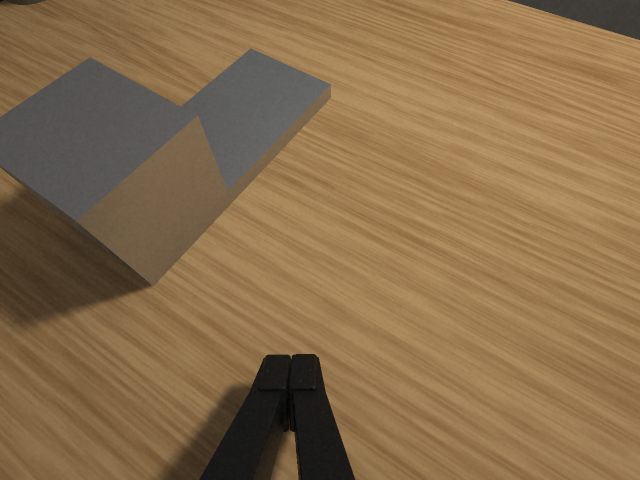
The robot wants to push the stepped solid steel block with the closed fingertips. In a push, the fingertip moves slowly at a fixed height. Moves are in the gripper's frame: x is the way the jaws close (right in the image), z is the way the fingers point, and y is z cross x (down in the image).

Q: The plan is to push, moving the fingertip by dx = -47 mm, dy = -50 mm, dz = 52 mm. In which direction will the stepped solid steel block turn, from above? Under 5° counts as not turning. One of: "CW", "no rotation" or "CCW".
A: no rotation
